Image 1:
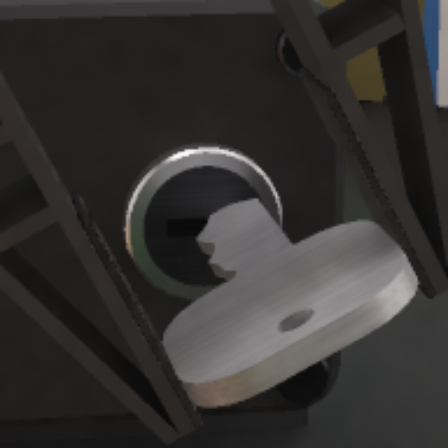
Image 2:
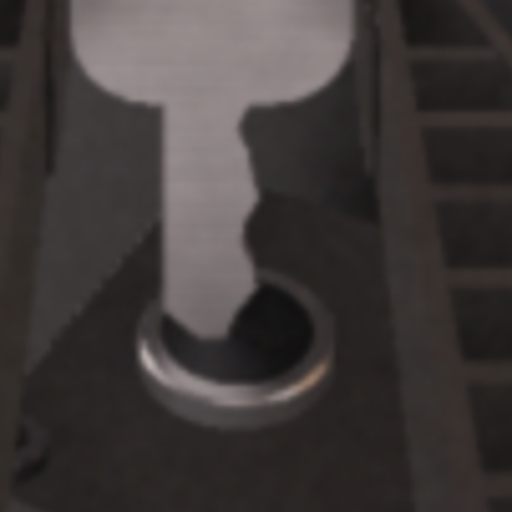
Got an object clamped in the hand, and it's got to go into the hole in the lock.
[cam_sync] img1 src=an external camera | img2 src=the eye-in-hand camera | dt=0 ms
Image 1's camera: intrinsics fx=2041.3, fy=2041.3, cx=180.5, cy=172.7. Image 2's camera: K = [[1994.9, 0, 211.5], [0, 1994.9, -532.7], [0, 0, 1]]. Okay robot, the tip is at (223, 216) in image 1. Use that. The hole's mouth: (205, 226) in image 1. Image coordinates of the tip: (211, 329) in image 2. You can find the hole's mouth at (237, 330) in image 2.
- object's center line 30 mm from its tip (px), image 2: (211, 56)
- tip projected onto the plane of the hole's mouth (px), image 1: (223, 215)
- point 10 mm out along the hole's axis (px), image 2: (237, 241)
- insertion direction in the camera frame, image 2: [0.00, 0.96, 0.29]
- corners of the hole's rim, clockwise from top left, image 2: (200, 308), (285, 338), (275, 352), (189, 321)
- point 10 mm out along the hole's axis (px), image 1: (219, 249)
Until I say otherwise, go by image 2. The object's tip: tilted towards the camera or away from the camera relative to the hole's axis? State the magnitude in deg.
away, 1.0 degrees
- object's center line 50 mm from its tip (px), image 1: (310, 345)
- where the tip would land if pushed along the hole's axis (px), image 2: (211, 330)
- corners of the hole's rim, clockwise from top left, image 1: (167, 219), (242, 216), (242, 233), (167, 236)
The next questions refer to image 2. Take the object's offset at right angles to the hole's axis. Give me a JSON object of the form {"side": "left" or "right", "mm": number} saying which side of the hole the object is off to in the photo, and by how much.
{"side": "left", "mm": 2.5}
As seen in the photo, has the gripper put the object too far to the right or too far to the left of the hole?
It has put it too far to the left.
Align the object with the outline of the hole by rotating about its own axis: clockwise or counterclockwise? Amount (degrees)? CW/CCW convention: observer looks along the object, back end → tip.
clockwise, 27.5 degrees
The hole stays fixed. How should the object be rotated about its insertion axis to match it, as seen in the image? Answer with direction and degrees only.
clockwise 27.5 degrees
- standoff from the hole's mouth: 0.2 mm
